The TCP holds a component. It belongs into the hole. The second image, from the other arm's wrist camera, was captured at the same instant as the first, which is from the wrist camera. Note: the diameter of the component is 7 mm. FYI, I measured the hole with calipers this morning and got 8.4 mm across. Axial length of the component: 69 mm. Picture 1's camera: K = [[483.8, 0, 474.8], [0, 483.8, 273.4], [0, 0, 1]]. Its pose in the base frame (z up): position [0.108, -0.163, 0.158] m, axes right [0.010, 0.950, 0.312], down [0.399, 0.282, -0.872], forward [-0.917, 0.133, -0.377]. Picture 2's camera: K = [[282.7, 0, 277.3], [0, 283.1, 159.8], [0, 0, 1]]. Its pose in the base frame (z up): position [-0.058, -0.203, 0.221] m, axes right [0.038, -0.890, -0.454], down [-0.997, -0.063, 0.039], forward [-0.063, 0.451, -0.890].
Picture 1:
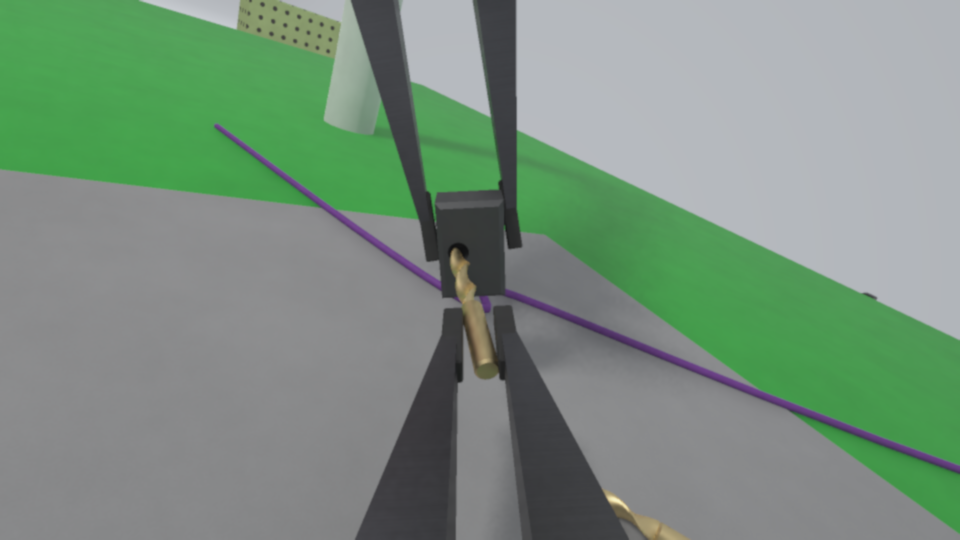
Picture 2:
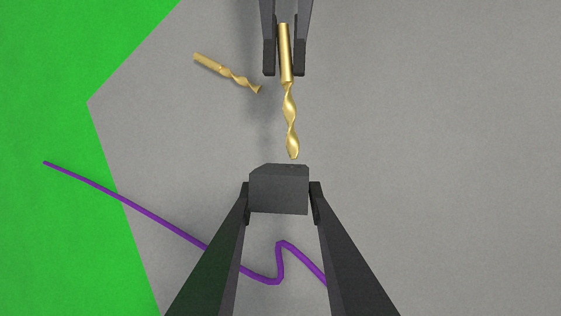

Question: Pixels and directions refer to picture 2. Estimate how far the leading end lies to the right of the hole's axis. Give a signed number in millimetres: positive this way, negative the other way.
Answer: +0.2
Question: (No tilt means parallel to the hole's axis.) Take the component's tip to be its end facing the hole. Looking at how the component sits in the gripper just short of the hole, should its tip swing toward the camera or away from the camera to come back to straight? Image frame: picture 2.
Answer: Its tip should swing 5.9° away from the camera.
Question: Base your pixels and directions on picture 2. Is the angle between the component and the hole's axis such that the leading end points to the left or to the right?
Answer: Right
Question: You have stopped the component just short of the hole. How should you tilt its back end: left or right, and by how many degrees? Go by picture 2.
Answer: Right, 6.8°
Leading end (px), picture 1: (457, 255)
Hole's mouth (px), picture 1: (458, 252)
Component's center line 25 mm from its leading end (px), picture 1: (466, 288)
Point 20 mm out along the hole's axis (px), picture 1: (457, 272)
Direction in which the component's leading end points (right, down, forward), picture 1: [-0.15, -0.47, 0.87]
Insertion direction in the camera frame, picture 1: [-0.02, -0.39, 0.92]
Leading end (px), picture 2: (293, 159)
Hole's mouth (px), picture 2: (293, 166)
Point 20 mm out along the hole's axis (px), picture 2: (294, 126)
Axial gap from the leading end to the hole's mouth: 4.0 mm
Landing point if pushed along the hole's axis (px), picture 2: (293, 166)
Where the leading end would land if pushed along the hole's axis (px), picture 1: (457, 252)
